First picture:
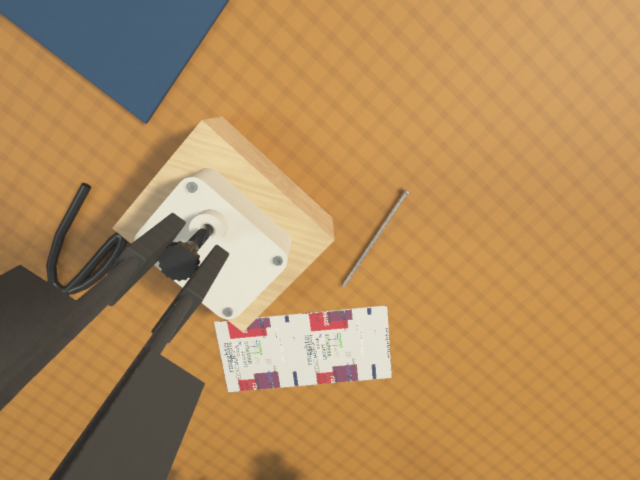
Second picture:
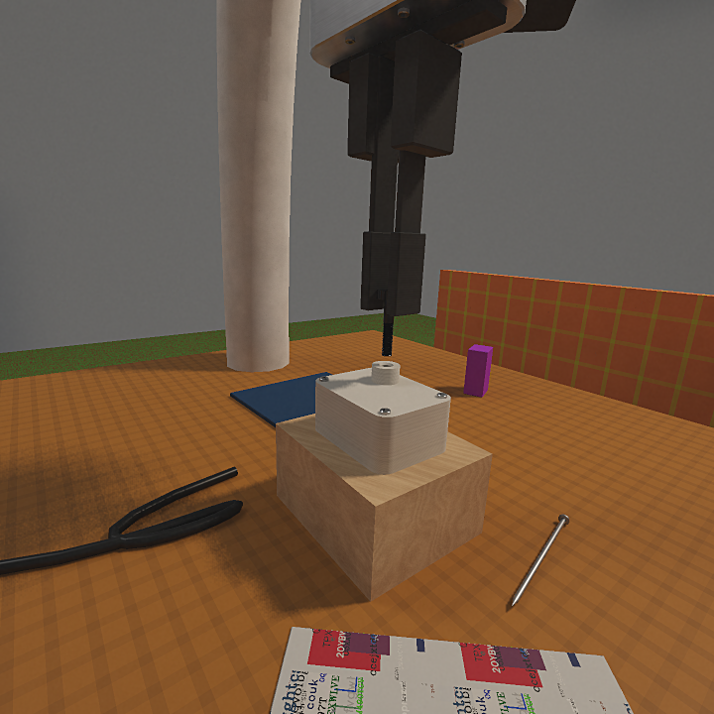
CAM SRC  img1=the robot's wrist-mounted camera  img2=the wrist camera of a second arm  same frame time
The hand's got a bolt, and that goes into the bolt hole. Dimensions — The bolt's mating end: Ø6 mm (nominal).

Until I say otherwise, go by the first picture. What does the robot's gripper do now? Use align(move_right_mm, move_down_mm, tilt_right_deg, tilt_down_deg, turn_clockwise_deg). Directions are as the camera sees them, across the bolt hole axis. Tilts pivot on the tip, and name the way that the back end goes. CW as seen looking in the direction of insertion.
align(-0.1, 0.1, 0, 0, 0)

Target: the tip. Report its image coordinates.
[203, 234]

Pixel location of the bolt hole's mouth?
[206, 230]

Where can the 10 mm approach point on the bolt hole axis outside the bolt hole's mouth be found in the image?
[200, 237]

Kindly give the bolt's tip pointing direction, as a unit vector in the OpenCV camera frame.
[0.00, -0.30, 0.95]

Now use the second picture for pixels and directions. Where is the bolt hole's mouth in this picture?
[386, 364]

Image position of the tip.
[386, 355]

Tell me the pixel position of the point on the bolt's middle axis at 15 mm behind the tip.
[388, 329]

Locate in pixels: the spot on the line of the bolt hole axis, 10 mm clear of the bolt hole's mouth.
[386, 347]

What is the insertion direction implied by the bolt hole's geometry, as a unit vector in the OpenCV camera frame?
[-0.04, 0.96, 0.26]

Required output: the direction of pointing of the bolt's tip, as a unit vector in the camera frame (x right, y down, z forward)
[-0.03, 0.97, 0.26]

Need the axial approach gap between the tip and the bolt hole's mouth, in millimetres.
5.6

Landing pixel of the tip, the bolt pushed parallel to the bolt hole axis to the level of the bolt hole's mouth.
[386, 364]

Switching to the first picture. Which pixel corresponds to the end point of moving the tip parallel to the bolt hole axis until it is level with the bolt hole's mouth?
[206, 230]
